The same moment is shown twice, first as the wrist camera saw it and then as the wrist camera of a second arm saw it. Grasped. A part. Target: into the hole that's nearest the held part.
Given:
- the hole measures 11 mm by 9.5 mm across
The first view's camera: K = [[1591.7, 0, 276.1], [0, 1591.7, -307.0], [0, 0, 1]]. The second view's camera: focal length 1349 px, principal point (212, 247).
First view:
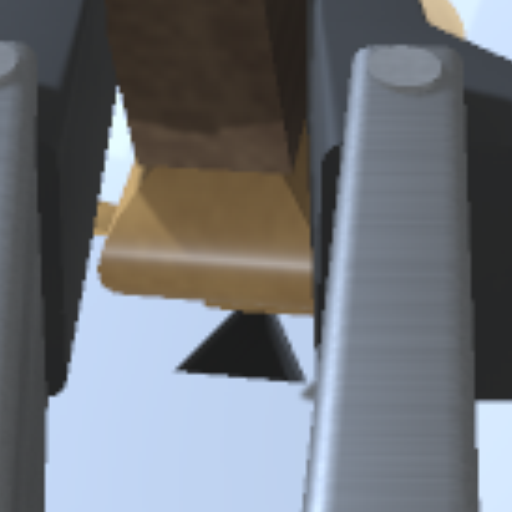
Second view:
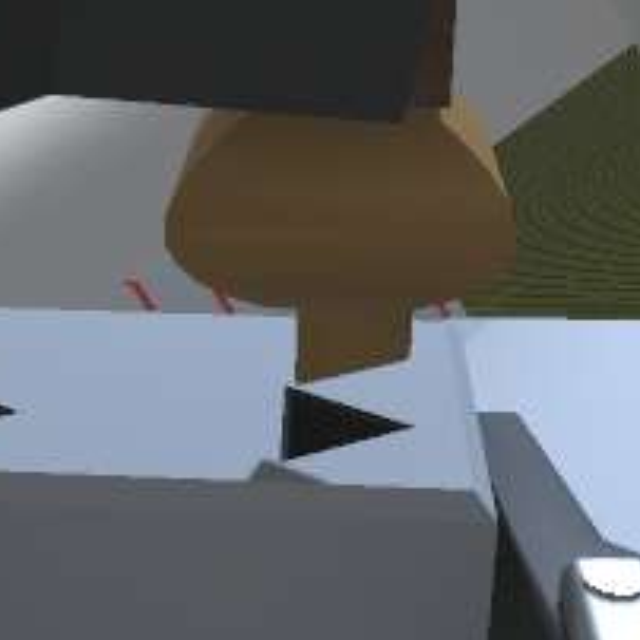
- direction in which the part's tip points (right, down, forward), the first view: [0.12, 0.87, 0.48]
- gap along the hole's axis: 8 mm
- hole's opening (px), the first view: (247, 344)
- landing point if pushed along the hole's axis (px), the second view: (332, 439)
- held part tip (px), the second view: (334, 358)
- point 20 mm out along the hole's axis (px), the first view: (221, 191)
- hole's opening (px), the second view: (326, 423)
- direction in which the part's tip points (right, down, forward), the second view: [0.01, 0.93, 0.37]

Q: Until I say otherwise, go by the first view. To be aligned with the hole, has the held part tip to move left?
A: yes

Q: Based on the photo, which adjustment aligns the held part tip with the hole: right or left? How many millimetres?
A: 3 mm left

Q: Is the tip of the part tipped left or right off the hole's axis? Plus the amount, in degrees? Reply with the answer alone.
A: 1 degree right
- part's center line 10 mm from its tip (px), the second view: (337, 241)
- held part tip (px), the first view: (266, 287)
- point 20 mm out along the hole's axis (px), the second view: (333, 200)
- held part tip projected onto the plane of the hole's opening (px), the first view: (275, 342)
